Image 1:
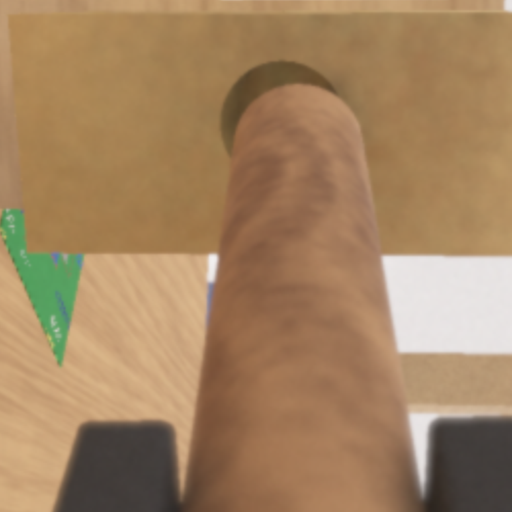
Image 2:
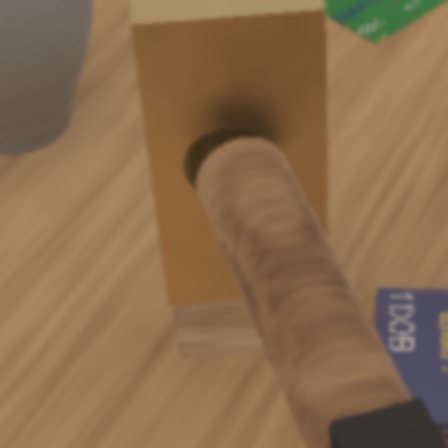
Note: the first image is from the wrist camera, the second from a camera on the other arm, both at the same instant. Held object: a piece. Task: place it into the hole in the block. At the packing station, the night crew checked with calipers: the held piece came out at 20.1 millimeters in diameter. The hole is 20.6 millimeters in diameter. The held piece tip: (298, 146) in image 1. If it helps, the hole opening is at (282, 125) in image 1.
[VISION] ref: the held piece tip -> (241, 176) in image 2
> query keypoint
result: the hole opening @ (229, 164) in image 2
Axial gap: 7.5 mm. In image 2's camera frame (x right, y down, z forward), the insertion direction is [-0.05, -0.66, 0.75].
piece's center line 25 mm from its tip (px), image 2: (276, 249)
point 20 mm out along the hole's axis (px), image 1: (272, 141)

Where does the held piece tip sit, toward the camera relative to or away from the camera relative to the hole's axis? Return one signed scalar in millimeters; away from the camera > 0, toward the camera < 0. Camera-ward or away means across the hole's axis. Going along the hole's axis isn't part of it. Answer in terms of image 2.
-2.9
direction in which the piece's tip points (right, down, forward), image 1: [-0.01, -0.48, 0.87]

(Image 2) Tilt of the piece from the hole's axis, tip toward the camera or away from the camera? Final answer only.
away

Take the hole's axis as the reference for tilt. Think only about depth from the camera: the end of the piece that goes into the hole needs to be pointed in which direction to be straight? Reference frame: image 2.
Toward the camera
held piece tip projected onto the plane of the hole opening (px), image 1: (300, 140)
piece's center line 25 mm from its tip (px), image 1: (299, 212)
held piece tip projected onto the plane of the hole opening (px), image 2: (239, 153)

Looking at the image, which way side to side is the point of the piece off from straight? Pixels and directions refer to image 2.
Left

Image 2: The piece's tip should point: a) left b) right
b
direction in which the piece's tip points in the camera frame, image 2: [-0.27, -0.58, 0.77]

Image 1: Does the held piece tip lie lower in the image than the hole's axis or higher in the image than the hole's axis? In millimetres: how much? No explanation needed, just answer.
lower, 2.5 mm

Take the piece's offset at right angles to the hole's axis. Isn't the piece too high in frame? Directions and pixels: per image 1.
No
